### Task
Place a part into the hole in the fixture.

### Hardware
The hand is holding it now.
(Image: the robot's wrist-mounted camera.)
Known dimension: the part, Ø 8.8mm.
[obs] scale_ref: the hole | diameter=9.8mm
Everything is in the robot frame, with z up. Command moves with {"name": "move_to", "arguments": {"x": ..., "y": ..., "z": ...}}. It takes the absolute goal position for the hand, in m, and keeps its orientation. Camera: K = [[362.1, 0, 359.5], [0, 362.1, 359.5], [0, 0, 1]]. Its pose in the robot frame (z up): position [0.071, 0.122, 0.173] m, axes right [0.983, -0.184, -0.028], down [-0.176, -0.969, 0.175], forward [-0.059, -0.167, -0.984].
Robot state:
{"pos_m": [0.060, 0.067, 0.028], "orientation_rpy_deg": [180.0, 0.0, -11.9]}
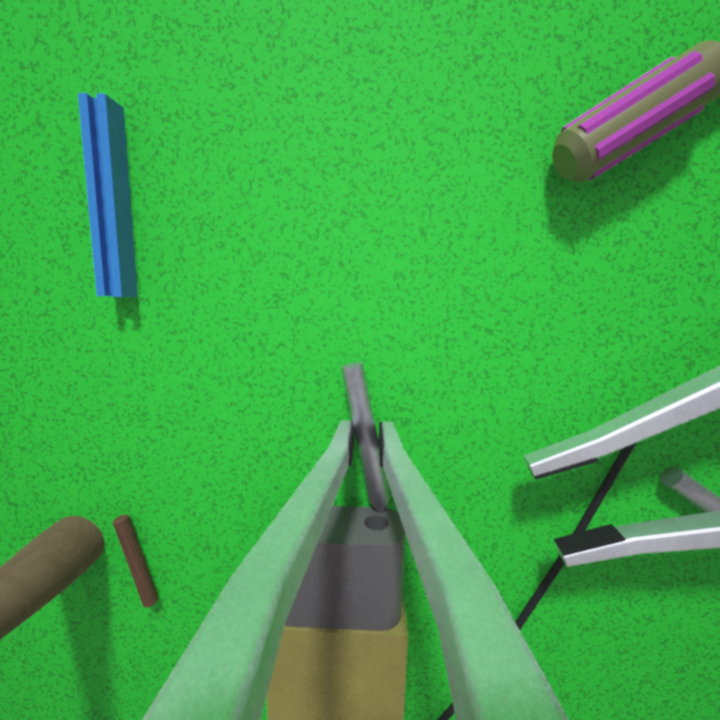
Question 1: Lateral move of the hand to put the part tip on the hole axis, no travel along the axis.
{"name": "move_to", "arguments": {"x": 0.058, "y": 0.067, "z": 0.036}}
